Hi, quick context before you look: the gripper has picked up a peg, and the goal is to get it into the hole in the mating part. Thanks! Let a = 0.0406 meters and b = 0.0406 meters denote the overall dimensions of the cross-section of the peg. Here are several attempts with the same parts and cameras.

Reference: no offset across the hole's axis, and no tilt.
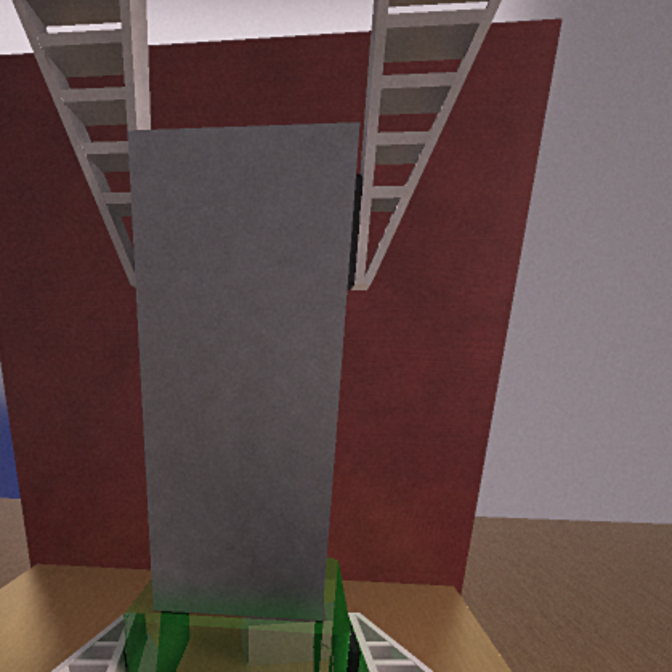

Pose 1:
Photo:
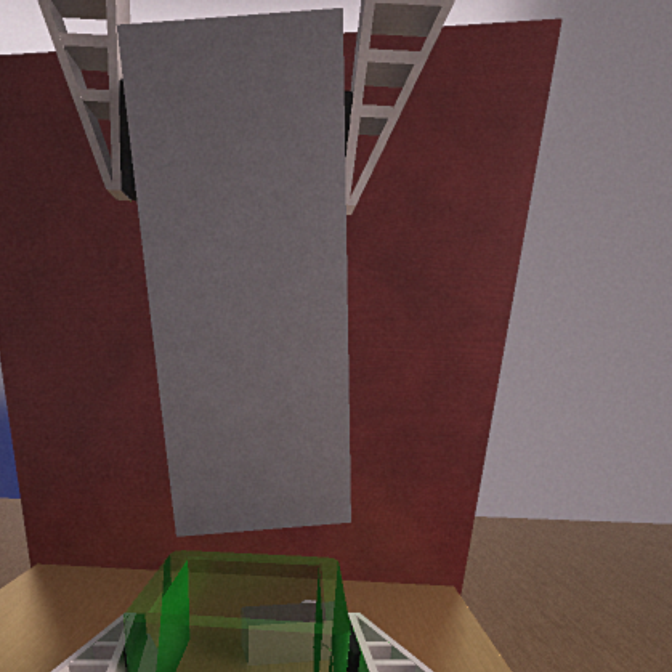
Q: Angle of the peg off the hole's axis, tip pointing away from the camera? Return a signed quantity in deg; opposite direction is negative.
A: -4

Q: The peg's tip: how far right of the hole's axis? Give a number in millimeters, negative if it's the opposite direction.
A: 3

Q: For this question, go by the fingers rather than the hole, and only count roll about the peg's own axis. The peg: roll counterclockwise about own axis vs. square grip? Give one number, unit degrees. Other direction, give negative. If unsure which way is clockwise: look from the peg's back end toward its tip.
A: 5
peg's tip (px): [258, 514]
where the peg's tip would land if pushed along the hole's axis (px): [256, 579]

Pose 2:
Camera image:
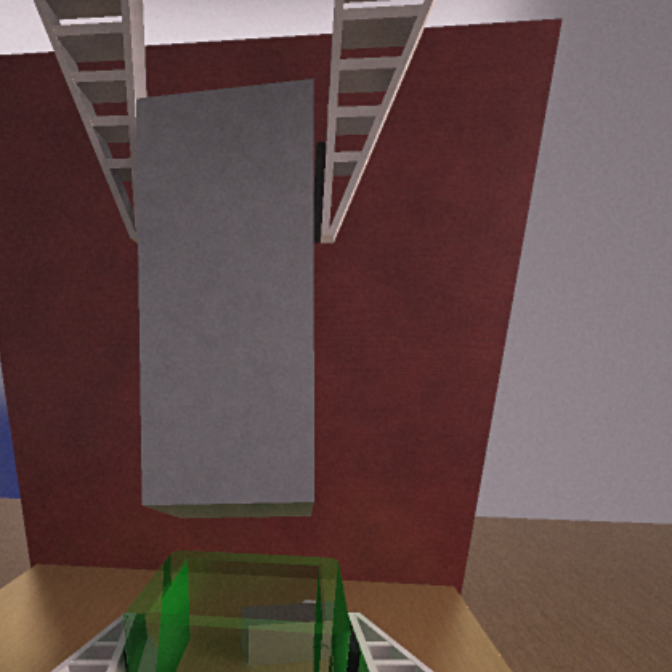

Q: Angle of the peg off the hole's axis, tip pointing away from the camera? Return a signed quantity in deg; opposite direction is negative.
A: -19

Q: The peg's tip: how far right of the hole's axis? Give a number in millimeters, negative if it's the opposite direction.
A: -3

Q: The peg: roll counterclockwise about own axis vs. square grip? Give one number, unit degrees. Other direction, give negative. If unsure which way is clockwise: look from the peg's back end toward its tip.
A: -1
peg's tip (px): [237, 511]
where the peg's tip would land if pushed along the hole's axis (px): [236, 576]

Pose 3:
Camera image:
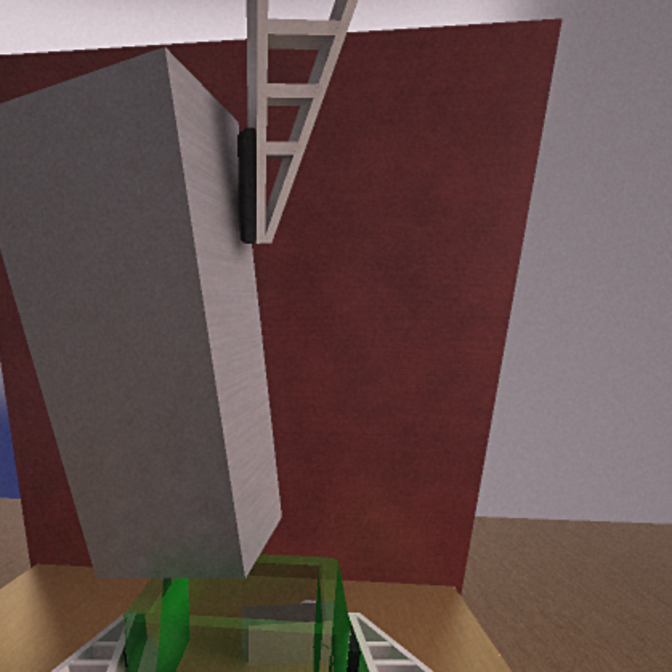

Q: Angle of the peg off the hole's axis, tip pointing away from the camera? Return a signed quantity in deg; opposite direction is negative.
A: 4

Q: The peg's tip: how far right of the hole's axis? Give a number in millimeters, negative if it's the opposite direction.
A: -14

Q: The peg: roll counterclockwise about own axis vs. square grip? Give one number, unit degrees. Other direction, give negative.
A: -26
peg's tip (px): [196, 545]
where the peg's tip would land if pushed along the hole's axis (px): [196, 575]

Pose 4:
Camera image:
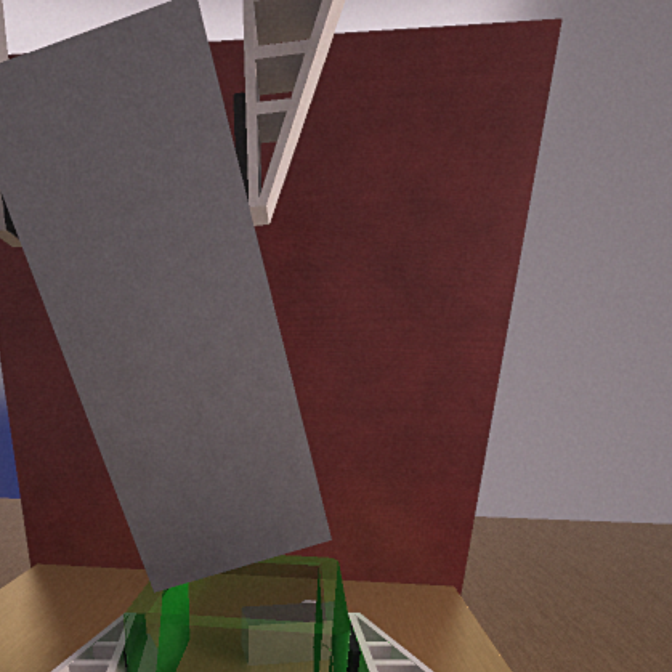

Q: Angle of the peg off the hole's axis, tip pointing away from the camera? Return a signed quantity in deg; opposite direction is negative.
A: -1

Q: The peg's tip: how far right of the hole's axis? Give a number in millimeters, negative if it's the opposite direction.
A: -2

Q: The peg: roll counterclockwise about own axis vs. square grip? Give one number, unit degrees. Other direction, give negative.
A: 9
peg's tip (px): [238, 542]
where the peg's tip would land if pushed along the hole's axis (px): [238, 592]

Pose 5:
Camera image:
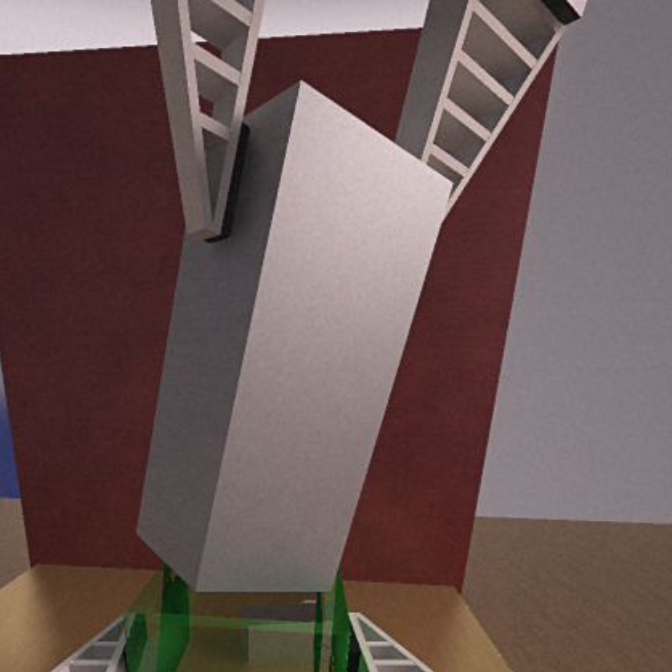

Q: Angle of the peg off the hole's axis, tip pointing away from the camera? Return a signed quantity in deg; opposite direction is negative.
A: -2

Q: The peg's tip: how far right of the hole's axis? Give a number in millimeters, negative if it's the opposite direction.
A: -4

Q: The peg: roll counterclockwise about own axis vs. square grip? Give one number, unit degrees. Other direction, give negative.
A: 0
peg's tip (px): [230, 561]
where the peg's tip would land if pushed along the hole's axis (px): [230, 580]

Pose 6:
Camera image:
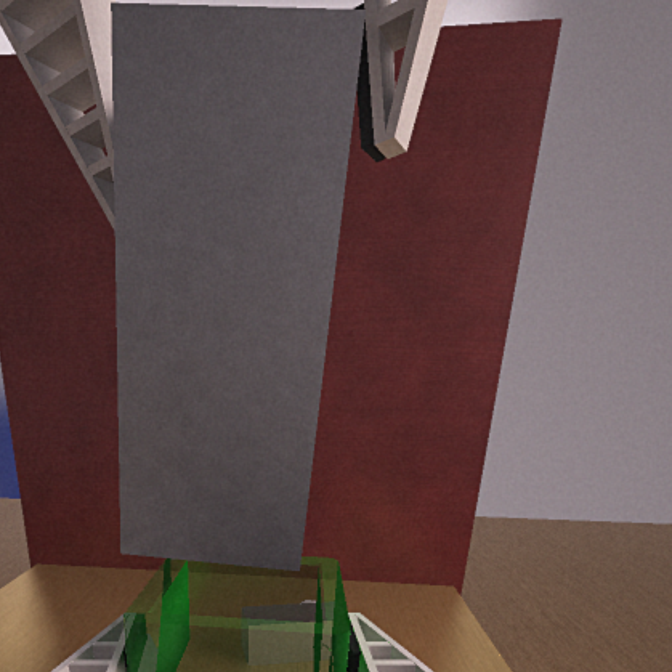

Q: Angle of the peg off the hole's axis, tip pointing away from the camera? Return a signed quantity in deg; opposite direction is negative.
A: 0

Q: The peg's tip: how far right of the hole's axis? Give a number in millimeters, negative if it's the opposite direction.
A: -7

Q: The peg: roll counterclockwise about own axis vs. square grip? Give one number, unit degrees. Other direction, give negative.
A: 24
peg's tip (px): [221, 536]
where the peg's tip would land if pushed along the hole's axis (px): [221, 587]

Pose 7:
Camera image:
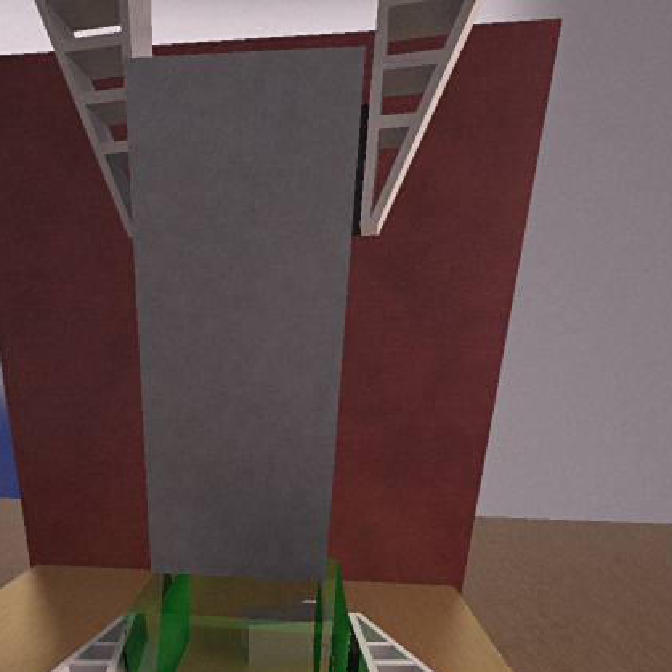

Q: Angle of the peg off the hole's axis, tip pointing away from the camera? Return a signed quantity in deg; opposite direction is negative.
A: 0

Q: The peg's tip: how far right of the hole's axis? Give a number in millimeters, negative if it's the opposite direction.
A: 0

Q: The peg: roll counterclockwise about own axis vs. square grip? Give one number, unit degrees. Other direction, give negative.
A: 8
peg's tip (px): [245, 549]
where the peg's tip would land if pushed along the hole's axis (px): [245, 584]
